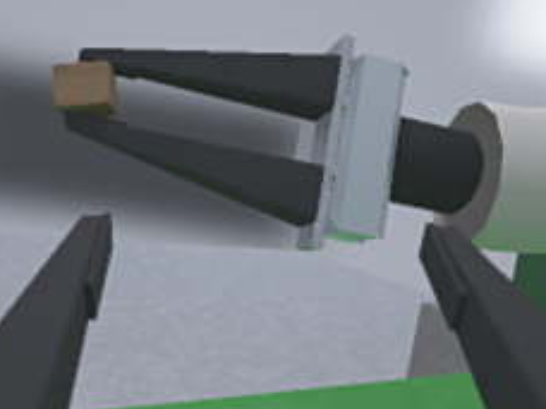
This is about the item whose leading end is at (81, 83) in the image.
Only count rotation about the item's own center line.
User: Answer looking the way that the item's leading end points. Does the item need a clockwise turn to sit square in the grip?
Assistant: no
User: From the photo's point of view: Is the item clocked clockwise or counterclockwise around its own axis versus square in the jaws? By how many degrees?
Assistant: 13.8° counterclockwise
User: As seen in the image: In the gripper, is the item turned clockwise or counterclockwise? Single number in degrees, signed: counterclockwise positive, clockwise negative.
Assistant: 13.8
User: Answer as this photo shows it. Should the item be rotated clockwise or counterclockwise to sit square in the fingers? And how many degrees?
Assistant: 13.8° clockwise
